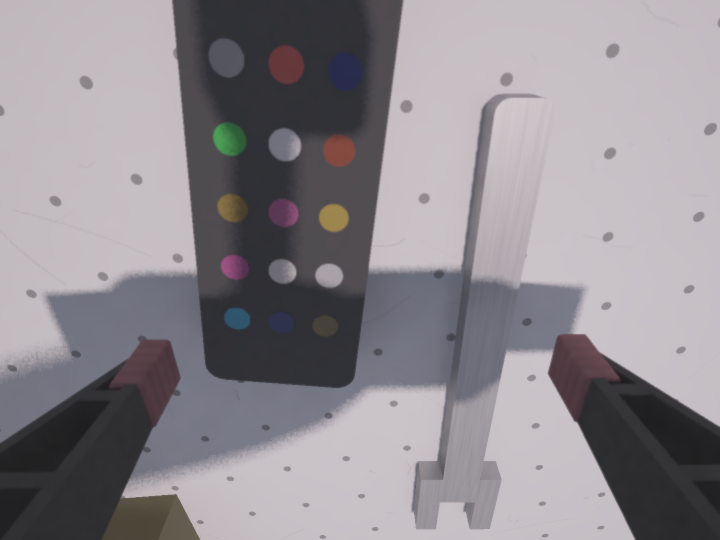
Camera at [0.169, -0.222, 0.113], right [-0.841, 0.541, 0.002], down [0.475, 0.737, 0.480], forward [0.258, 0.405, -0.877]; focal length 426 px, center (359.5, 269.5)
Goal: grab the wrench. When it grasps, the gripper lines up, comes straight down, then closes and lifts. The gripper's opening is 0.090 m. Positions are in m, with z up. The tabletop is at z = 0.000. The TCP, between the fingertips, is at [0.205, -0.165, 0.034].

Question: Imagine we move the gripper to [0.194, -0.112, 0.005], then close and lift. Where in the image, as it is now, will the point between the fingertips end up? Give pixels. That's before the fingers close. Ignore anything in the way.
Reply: [472, 390]

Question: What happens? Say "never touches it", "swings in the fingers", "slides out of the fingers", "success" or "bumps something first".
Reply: success
